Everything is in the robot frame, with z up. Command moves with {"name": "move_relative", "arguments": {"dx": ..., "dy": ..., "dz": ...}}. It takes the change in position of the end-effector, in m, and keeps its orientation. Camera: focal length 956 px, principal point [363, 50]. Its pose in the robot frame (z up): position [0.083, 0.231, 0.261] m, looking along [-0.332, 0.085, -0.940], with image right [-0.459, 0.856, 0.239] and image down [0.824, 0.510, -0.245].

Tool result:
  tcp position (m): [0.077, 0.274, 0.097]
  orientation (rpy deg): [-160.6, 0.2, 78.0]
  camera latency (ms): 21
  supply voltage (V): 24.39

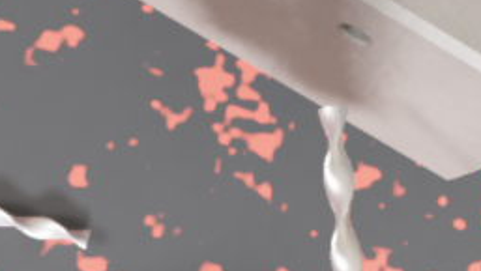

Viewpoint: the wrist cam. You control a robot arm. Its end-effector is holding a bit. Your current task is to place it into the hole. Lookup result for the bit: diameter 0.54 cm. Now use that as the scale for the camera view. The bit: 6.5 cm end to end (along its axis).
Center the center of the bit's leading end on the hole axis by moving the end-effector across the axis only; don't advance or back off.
{"name": "move_relative", "arguments": {"dx": 0.000, "dy": -0.003, "dz": 0.007}}
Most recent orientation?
[-160.6, 0.2, 78.0]
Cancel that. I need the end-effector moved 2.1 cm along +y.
{"name": "move_relative", "arguments": {"dx": 0.000, "dy": 0.021, "dz": 0.000}}
